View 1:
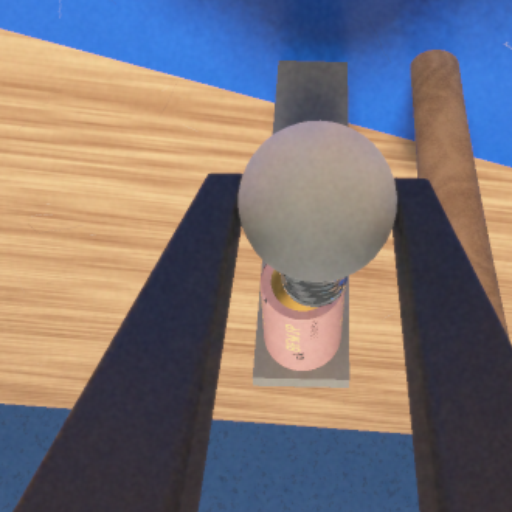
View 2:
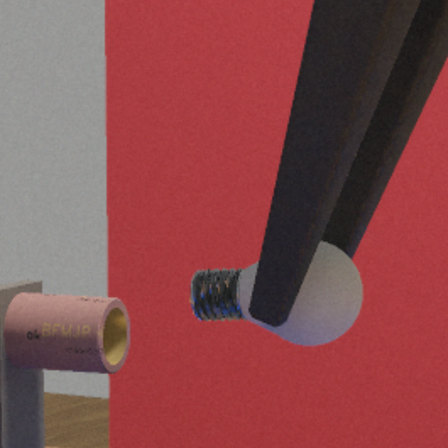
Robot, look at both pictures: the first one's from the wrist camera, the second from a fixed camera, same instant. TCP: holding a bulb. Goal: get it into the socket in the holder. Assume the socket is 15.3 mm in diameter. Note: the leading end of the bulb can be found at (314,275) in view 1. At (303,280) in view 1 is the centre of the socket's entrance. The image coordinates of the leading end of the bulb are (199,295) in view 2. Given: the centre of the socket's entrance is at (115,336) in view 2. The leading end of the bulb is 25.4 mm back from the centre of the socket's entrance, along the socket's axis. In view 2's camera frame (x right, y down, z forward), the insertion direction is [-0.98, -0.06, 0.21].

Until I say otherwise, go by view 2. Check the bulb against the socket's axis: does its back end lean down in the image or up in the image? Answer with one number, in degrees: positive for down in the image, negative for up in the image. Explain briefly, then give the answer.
Leading end at (199,295)
30 mm back along its center line: (307,292)
If it were straight, that would be at (307,301)
The difference has a component of 8.3 px up in the image
At about 3.85 px/mm, that's 8.3 / 3.85 = 2.2 mm
Its back end leans asin(2.2 / 30) = 4° that way, so its leading end points down in the image
Final answer: -4
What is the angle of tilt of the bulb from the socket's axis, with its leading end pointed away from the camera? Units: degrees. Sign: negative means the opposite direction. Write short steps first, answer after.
Leading end at (199,295)
30 mm back along its center line: (307,292)
If it were straight, that would be at (307,301)
The difference has a component of 0.8 px toward the camera
At about 1.29 px/mm, that's 0.8 / 1.29 = 0.6 mm
Its back end leans asin(0.6 / 30) = 1° that way, so its leading end points away from the camera
Final answer: 1
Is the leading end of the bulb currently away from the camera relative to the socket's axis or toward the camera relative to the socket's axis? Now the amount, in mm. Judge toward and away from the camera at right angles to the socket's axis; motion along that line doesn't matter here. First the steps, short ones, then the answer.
View 2: leading end at (199,295), socket at (115,336)
View 1: leading end at (314,275), socket at (303,280)
Let g be the gap along the axis, d the offset away from view 2's camera, and s the offset downward in view 2
s ≈ -12.1 mm
In view 2 it looks 21.2 mm out along the axis: 0.91 g + 0.42 d = 21.2
In view 1 it looks 2.3 mm across the axis (right is positive): -0.99 d + 0.17 s = 2.3
Solving: g = 25.3 mm, d = -4.4 mm
Final answer: 4.4 mm toward
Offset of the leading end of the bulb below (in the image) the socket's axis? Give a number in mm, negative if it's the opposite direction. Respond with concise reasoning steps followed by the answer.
Leading end at (199,295), socket at (115,336)
Gap along the axis ≈ 25.4 mm
Pushed straight in, it lands at (110,290)
Its miss has a component of 45.4 px up in the image
Scale that way ≈ 3.74 px/mm
Offset = 45.4 / 3.74 = 12.1 mm
Final answer: -12.1
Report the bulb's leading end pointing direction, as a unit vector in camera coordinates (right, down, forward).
[-0.97, 0.01, 0.23]
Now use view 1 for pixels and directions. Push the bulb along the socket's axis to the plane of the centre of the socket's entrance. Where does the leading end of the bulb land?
(312,331)
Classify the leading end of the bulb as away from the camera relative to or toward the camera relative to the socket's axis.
Toward
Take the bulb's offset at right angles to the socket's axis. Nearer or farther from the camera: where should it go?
farther
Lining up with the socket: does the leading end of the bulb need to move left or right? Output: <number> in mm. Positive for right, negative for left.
-2.4
